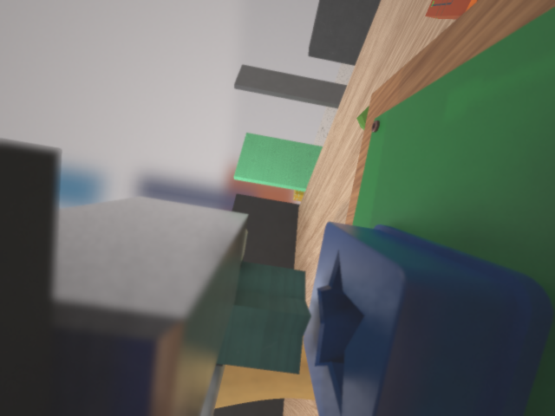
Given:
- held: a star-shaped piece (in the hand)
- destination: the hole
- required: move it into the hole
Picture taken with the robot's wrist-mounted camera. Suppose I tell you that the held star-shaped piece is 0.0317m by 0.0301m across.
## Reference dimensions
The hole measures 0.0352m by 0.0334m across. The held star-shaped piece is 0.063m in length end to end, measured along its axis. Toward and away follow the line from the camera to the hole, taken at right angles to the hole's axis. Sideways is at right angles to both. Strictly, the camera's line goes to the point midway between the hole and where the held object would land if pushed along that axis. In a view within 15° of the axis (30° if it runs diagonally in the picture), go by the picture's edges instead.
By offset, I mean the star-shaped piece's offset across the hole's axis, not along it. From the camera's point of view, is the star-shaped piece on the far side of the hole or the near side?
The far side

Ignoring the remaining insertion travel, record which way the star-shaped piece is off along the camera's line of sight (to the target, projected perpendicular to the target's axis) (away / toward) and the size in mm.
Away, 20.2 mm
